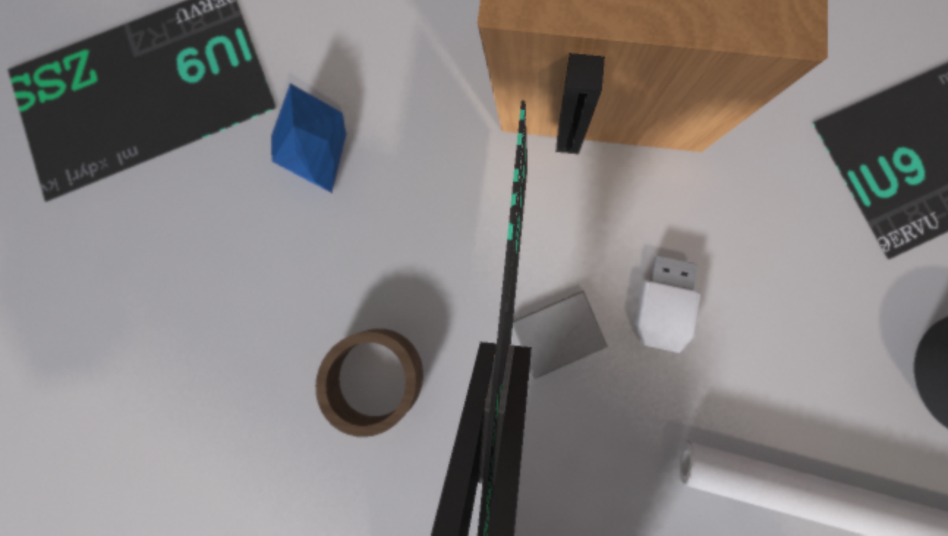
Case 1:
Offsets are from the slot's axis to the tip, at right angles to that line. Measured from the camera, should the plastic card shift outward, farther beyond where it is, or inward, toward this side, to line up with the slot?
Outward
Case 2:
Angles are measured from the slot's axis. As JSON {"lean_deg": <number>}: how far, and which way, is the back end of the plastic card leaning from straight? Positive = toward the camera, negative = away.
{"lean_deg": 3}
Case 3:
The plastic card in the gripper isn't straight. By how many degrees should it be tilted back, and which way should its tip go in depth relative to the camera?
3°, tip toward the camera
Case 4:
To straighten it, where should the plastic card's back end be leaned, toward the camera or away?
It should be leaned away from the camera.
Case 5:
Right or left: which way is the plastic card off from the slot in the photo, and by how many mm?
Left, 12 mm
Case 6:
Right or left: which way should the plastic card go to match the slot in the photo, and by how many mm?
Right, 12 mm
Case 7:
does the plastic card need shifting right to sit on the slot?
yes
